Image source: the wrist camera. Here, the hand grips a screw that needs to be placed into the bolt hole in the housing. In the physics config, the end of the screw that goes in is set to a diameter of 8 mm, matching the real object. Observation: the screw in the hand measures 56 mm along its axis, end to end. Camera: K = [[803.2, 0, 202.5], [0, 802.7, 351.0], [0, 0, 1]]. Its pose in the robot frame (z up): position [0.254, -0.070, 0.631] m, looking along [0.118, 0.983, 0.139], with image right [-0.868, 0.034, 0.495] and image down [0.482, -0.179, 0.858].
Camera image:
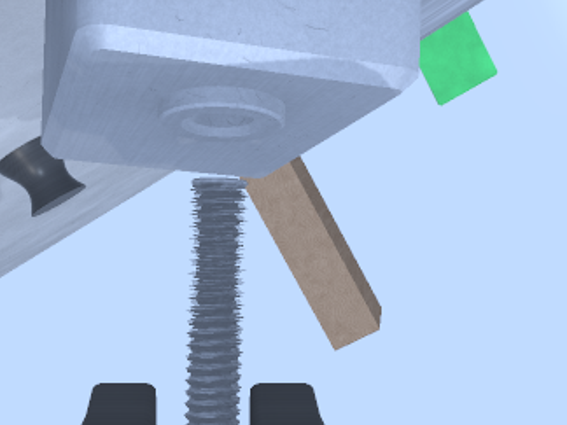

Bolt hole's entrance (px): (221, 125)
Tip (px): (219, 180)
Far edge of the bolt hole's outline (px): (220, 134)
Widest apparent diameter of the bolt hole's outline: 65 px
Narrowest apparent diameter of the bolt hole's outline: 19 px
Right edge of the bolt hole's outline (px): (253, 126)
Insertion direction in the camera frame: [0.03, -1.00, 0.01]
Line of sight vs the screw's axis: 85°
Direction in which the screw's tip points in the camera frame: [0.03, -0.99, -0.11]
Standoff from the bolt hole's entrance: 7.4 mm
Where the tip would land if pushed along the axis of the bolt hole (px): (221, 125)
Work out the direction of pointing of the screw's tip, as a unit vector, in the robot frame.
[-0.52, 0.07, -0.85]
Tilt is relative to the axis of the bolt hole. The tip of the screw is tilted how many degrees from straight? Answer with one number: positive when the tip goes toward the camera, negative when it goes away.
+7°
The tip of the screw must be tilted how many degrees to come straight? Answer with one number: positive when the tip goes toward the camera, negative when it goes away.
-7°
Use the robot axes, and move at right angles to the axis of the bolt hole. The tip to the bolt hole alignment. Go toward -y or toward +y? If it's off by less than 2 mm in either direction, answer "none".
none
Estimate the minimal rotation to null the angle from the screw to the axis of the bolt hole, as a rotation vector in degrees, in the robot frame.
[6, 0, -4]
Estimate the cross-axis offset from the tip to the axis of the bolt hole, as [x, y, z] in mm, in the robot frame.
[0.0, 0.1, 0.0]
